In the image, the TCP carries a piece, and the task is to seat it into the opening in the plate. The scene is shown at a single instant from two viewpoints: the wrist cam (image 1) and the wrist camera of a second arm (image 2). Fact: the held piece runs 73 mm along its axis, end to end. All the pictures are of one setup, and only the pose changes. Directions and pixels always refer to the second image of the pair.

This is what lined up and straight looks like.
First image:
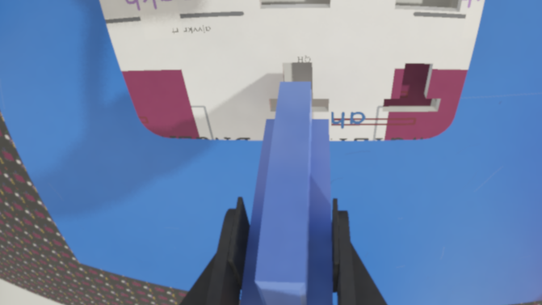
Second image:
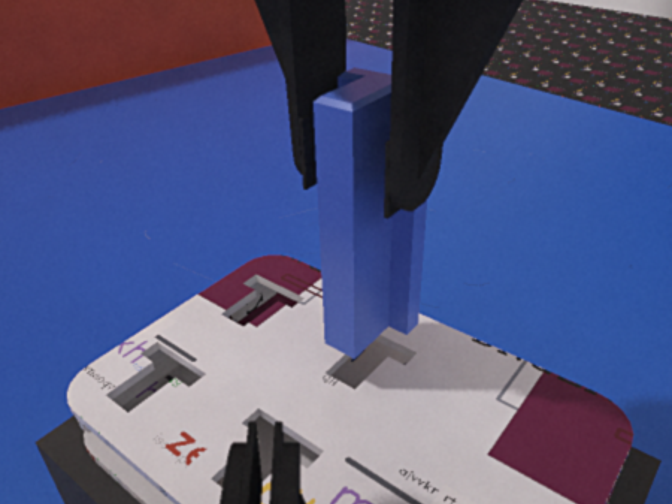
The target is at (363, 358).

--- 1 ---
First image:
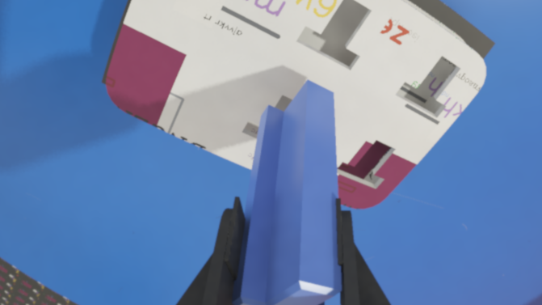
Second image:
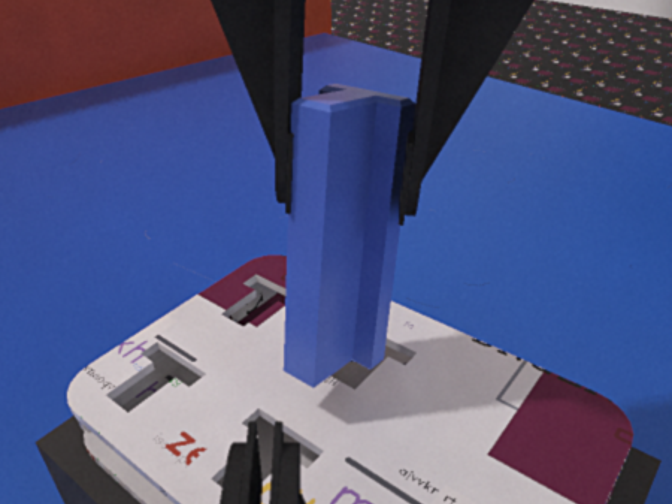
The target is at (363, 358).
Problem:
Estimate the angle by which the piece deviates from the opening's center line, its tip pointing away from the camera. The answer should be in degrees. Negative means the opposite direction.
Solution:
-8

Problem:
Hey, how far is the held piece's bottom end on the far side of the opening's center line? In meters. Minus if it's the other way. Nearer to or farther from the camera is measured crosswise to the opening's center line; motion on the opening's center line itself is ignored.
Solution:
-0.0128

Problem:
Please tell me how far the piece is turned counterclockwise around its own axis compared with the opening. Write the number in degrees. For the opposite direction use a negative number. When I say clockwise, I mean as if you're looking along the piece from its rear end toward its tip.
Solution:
0
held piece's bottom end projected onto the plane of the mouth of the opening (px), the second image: (326, 390)
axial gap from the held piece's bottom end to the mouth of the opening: 0.0105 m

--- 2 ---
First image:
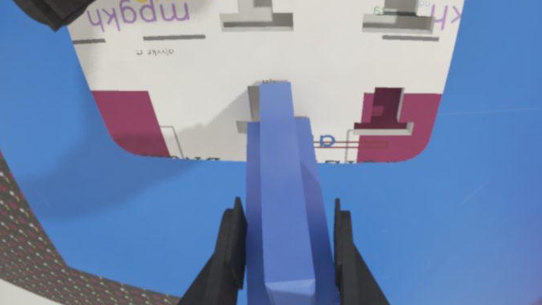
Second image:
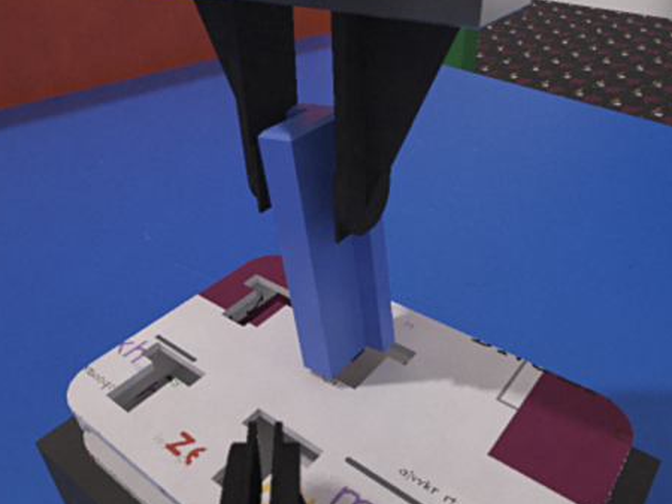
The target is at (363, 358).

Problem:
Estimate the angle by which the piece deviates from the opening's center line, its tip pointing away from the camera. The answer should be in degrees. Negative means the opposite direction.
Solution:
-4

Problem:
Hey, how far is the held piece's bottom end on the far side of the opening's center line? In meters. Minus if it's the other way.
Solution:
0.0000

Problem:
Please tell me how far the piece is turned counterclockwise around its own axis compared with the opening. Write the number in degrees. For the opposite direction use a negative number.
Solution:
0
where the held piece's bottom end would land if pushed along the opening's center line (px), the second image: (342, 358)
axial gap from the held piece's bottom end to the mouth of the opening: 0.0019 m

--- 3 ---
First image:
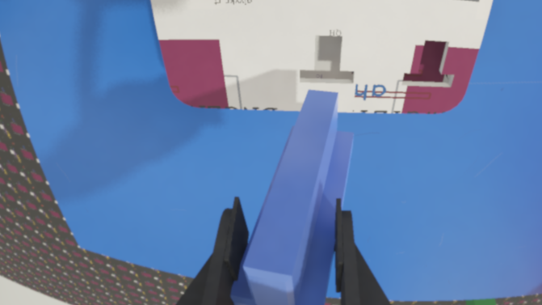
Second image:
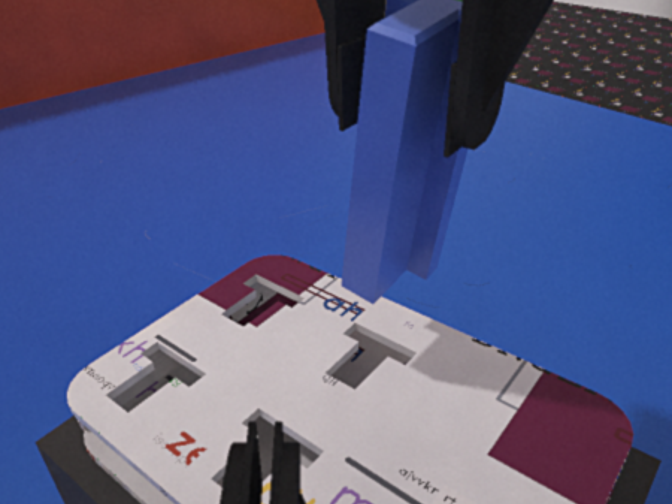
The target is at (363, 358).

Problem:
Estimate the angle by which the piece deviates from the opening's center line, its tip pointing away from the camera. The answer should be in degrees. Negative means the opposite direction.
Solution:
+10

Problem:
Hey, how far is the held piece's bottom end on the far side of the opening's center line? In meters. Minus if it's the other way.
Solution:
+0.0036

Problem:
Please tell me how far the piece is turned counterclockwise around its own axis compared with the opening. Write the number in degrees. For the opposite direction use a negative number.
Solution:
+2
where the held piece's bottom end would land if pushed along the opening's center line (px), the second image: (378, 350)
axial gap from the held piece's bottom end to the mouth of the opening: 0.0290 m

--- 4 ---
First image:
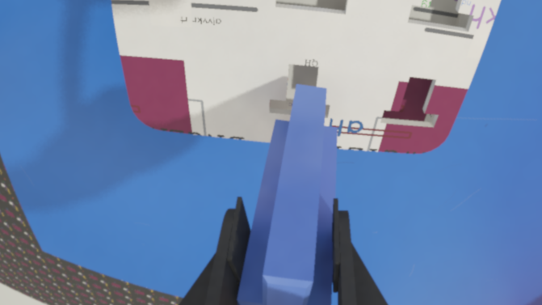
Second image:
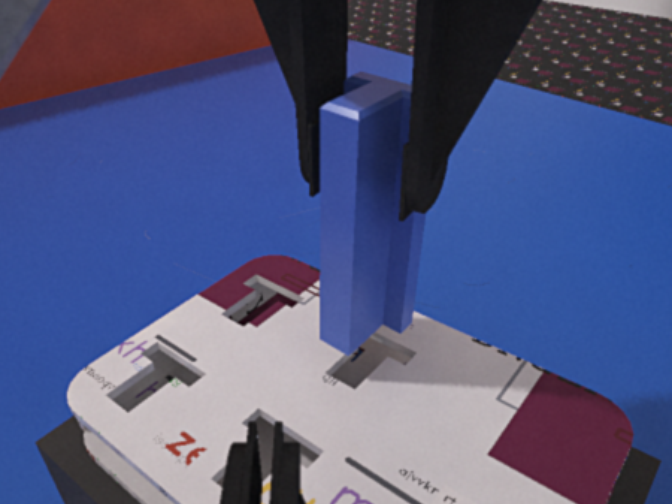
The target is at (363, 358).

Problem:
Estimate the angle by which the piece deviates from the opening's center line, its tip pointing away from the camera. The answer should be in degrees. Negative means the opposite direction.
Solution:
+2

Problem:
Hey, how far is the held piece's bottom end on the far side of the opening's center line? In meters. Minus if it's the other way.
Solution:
+0.0031

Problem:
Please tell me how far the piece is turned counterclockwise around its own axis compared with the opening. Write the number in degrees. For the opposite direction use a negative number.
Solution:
0
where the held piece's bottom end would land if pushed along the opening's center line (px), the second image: (358, 351)
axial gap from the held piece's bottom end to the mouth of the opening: 0.0090 m

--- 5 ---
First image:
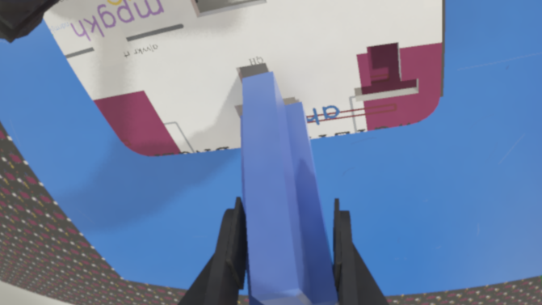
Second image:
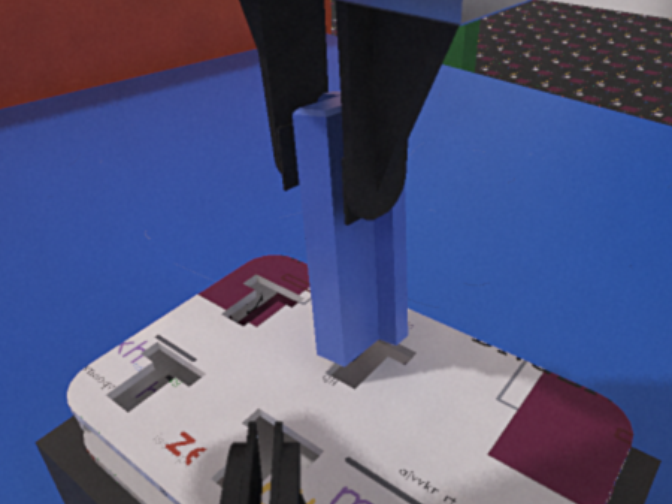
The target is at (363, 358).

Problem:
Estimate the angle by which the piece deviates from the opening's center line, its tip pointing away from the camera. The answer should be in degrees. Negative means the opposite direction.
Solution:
-9

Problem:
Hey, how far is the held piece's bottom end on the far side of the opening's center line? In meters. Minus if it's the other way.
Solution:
+0.0016

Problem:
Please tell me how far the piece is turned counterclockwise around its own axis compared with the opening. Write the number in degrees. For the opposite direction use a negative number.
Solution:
0
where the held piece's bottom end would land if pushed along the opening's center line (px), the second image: (355, 354)
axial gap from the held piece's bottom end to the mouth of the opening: 0.0038 m
